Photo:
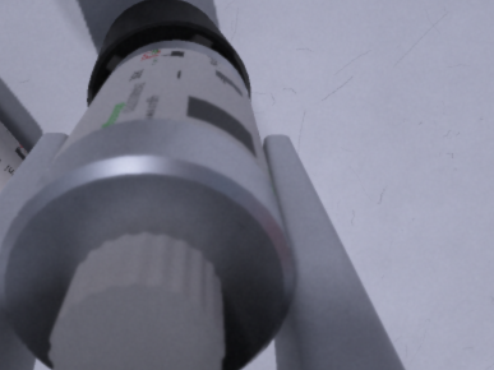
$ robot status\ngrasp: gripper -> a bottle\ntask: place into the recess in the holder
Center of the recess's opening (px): (171, 101)
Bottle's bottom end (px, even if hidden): (176, 111)
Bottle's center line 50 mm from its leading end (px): (165, 181)
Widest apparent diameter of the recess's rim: 144 px
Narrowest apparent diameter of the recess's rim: 134 px
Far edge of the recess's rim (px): (182, 164)
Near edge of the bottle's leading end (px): (165, 45)
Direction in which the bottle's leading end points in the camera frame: [-0.05, -0.32, 0.95]
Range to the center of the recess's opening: 17.8 cm
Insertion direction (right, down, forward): [-0.17, -0.31, 0.94]
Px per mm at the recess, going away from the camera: 2.6
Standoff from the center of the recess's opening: 9.4 mm
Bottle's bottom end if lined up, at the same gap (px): (173, 110)
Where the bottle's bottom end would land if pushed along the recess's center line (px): (175, 102)
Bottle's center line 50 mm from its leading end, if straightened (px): (189, 179)

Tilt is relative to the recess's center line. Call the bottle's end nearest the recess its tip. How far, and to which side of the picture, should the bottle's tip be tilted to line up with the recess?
6.8° to the left

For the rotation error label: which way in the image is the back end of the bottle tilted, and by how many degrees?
Left, 6.8°
